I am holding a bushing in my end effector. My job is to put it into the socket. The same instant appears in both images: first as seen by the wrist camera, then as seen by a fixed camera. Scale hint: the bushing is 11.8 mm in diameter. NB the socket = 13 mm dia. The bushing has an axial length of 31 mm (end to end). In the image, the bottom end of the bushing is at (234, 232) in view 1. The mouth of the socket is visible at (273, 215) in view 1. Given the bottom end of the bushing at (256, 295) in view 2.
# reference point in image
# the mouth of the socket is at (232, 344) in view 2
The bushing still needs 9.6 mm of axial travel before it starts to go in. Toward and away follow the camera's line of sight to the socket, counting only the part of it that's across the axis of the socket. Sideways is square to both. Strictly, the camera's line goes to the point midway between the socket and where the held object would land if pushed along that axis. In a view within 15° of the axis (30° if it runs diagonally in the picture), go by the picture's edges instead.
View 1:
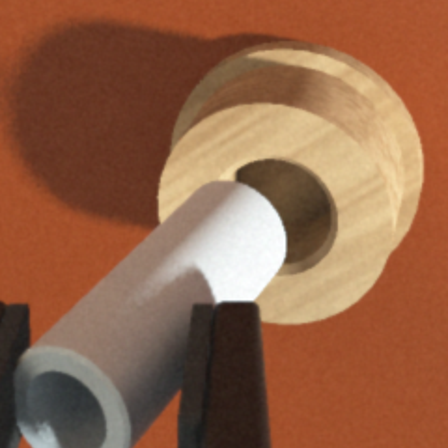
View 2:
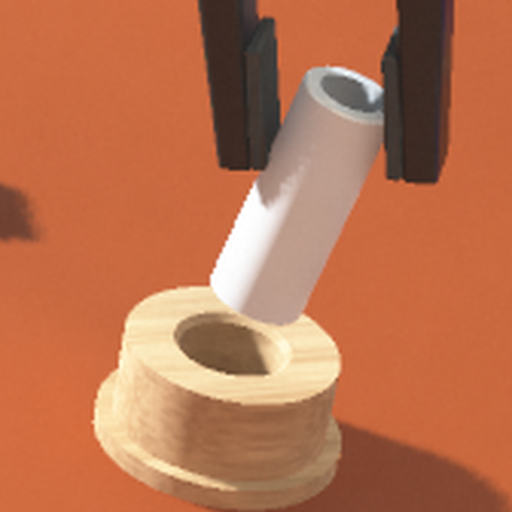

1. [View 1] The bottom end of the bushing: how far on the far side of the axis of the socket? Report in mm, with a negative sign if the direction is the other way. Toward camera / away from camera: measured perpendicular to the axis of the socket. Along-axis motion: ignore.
-1.9
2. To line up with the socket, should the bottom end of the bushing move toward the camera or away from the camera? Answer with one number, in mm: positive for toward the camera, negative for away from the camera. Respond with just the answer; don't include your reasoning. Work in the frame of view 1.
-1.9
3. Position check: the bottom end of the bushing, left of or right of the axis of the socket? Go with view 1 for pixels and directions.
Left
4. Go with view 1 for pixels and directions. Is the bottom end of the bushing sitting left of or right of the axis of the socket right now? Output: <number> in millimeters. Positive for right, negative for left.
-3.1
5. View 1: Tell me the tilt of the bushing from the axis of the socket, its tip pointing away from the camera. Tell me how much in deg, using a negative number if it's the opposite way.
-5
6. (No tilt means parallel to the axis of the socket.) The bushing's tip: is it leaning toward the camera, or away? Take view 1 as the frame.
toward
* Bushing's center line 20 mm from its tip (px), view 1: (136, 337)
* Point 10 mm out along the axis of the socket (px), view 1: (253, 262)
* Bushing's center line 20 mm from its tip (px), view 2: (316, 167)
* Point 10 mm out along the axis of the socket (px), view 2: (245, 277)
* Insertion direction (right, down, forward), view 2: [-0.06, 0.91, 0.42]
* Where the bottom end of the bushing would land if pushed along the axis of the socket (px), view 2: (244, 359)
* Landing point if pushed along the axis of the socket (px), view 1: (254, 190)
